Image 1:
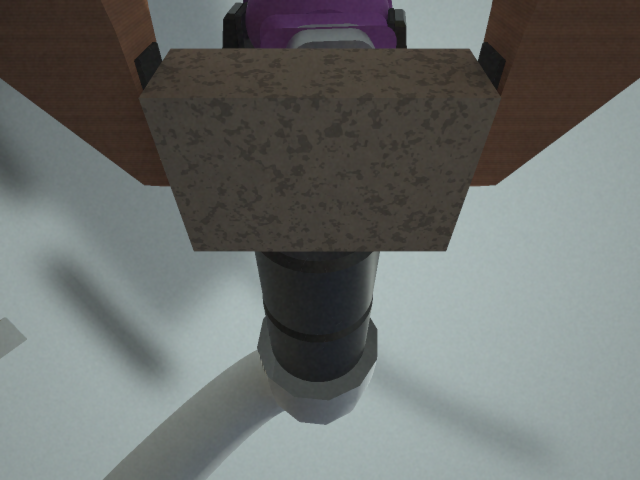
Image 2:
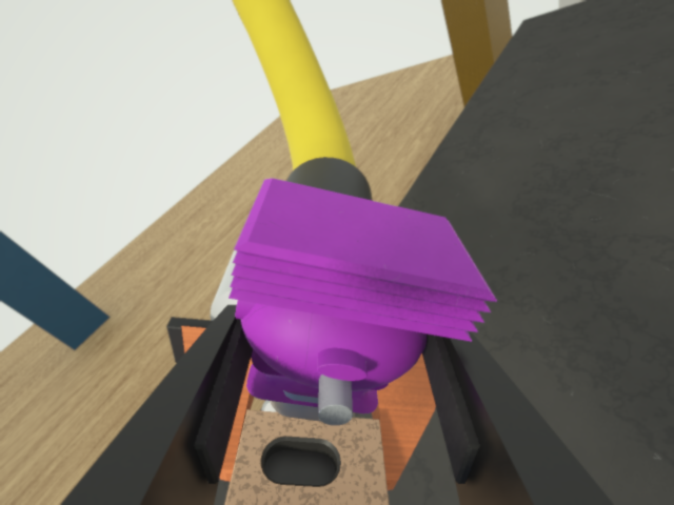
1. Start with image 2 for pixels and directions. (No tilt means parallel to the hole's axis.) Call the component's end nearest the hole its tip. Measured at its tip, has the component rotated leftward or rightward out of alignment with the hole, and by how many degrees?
Leftward, 7°

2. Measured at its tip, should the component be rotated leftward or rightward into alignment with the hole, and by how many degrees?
Rightward, 7°
